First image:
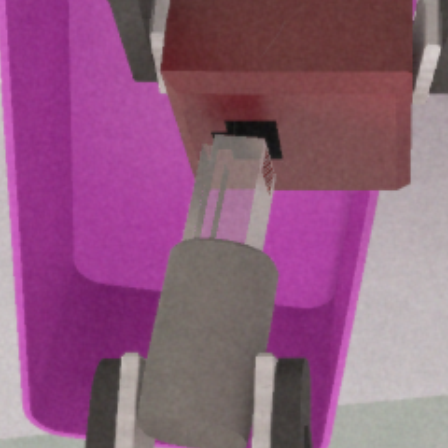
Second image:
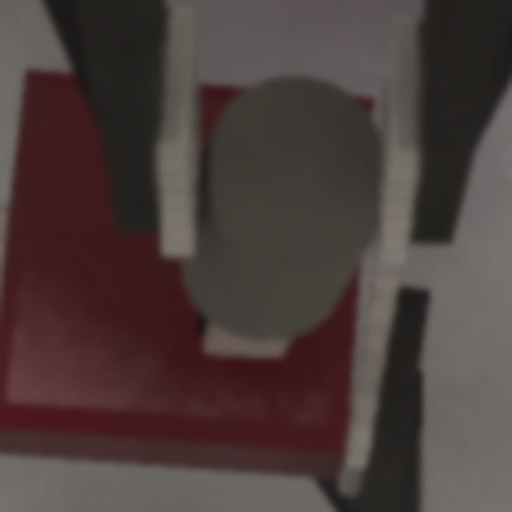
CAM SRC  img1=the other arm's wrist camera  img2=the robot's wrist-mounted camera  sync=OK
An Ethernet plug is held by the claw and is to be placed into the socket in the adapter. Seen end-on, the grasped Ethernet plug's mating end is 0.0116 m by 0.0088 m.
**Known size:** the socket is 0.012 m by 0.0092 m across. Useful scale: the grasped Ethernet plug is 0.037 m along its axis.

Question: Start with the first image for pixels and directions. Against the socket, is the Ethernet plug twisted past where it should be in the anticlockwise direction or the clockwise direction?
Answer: anticlockwise
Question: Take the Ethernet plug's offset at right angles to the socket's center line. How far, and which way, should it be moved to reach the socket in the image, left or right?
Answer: 0.9 mm right
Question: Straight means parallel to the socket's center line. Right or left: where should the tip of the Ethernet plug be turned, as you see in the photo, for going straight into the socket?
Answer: left
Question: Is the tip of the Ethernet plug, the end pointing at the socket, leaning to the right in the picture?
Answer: Yes
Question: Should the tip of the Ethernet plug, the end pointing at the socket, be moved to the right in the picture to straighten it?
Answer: No
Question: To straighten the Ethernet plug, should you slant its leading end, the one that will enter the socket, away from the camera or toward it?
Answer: away
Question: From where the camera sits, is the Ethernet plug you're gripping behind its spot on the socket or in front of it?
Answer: In front
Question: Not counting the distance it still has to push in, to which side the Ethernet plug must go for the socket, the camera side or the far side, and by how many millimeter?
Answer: To the far side, 2.4 mm.
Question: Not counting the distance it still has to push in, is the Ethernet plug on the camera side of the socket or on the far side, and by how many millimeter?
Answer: On the camera side, 2.4 mm.
